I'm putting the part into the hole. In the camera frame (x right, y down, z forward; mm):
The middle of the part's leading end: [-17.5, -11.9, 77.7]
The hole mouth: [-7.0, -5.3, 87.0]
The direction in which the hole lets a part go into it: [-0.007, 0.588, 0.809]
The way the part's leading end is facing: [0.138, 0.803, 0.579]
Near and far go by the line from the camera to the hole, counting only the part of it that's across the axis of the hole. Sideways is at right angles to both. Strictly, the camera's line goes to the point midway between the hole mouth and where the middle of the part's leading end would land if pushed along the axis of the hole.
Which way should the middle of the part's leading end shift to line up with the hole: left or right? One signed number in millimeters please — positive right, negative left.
10.3
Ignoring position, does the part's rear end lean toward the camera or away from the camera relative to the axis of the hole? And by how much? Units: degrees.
19° away
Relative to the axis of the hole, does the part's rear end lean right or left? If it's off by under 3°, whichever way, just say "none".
left
